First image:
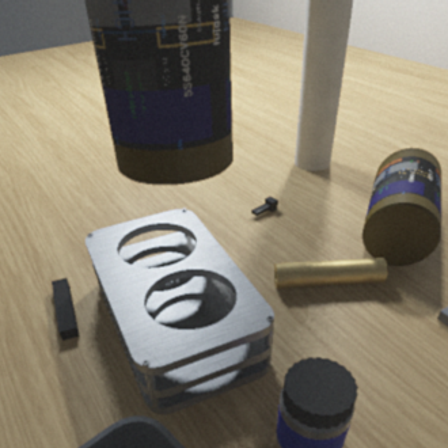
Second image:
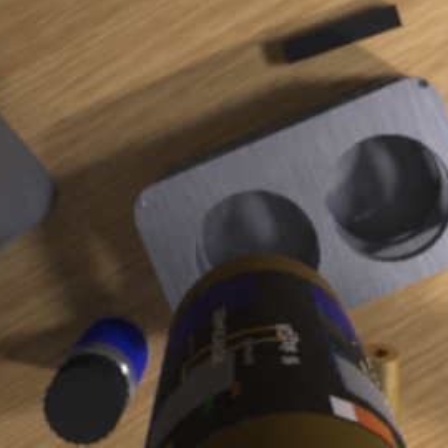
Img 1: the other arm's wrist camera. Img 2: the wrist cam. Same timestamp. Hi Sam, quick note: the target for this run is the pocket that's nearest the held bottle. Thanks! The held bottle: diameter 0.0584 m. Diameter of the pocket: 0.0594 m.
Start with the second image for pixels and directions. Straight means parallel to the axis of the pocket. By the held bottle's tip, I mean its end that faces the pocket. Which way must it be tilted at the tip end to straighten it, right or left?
right
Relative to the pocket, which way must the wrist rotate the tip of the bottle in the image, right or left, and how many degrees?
Right, 6 degrees
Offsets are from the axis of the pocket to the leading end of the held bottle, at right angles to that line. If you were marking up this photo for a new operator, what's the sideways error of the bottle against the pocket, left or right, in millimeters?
Right, 5.4 mm
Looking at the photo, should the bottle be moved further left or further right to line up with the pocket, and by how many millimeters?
Further left, 5.4 mm
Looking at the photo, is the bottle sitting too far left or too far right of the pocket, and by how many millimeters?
Too far right, 5.4 mm
